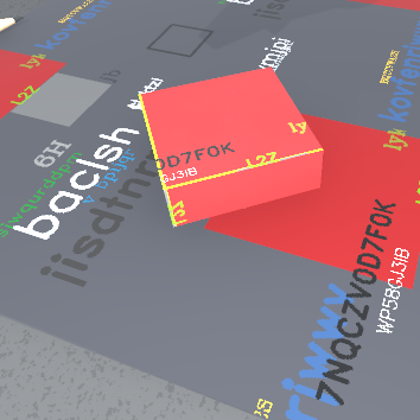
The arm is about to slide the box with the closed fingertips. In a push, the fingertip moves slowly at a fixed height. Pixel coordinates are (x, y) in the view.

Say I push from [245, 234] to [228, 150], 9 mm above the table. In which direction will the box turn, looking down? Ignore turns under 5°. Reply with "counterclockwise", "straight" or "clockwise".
straight
